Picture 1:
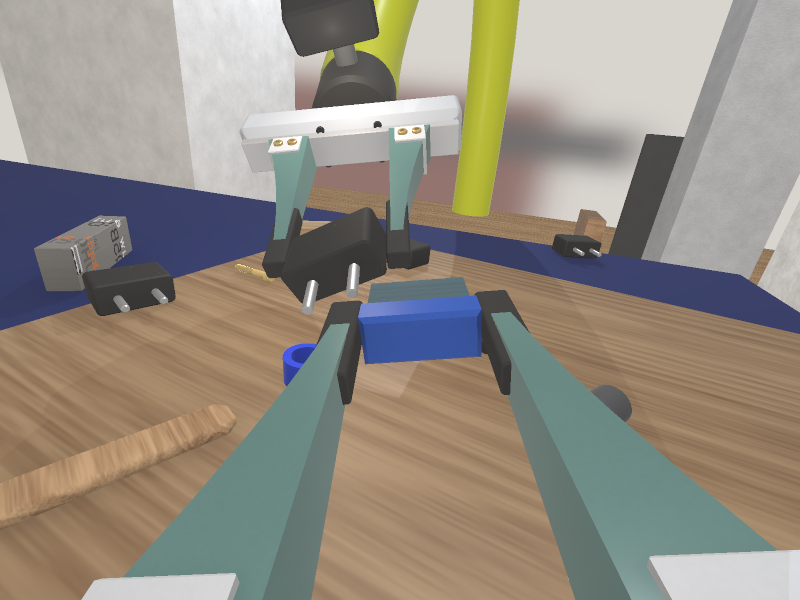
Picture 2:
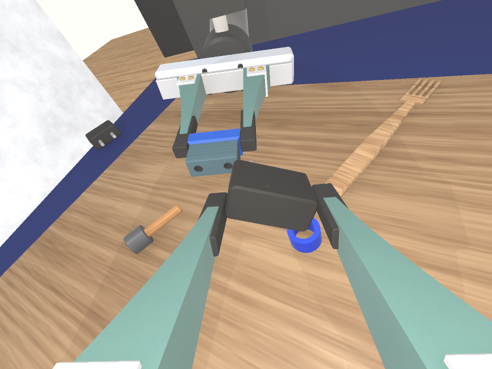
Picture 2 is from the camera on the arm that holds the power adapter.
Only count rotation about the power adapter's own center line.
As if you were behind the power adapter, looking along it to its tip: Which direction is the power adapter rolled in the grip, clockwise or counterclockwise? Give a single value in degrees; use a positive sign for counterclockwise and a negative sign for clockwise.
-19
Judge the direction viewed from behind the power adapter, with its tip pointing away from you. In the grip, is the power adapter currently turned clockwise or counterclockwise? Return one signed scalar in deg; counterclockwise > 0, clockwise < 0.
-19
